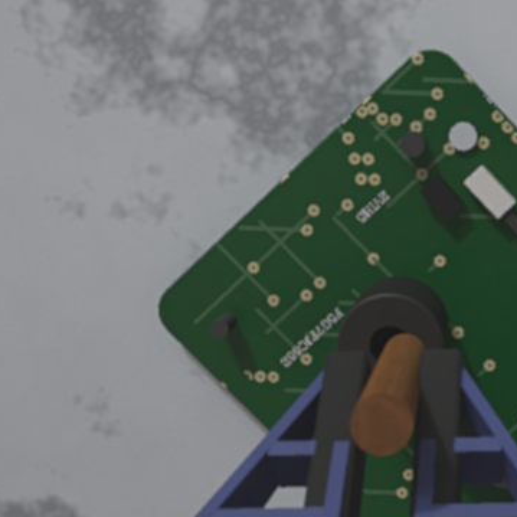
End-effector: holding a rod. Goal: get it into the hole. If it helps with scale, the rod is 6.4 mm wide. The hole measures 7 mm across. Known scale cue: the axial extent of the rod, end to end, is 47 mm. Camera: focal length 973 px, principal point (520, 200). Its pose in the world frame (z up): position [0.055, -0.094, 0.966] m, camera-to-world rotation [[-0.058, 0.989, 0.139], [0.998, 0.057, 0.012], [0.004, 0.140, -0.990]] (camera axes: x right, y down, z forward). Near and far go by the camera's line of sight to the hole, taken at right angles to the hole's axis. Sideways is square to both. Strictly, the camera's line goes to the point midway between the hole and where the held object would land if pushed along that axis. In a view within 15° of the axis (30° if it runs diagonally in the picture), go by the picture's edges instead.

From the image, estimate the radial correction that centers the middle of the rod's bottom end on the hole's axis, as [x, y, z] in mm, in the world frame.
[4.0, -4.3, 0.0]
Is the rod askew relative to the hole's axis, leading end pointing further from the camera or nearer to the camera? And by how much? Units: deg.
9° further
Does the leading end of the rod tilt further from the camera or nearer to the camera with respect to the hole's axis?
further
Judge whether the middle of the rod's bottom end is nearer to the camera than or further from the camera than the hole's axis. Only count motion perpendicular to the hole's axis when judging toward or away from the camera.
nearer
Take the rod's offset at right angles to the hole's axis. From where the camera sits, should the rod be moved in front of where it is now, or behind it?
behind
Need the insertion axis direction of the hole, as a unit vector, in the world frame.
[0.00, 0.00, -1.00]
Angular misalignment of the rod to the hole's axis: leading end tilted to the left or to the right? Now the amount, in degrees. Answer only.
0°
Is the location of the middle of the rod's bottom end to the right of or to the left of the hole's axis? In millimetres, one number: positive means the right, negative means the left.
2.8
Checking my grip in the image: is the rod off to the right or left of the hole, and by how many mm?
Right, 2.8 mm
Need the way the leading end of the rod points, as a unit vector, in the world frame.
[0.15, -0.06, -0.99]
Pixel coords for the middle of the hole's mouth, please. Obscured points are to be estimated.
(389, 345)
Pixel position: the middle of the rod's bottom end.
(404, 355)
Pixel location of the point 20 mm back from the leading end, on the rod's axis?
(397, 378)
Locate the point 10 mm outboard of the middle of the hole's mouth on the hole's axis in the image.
(381, 364)
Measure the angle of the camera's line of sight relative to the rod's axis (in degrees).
9
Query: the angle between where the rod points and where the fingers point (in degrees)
46
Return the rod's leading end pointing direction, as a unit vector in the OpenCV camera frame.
[-0.07, 0.01, 1.00]
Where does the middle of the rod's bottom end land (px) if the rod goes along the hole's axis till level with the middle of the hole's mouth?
(416, 324)
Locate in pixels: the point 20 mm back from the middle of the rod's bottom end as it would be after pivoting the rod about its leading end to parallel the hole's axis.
(387, 400)
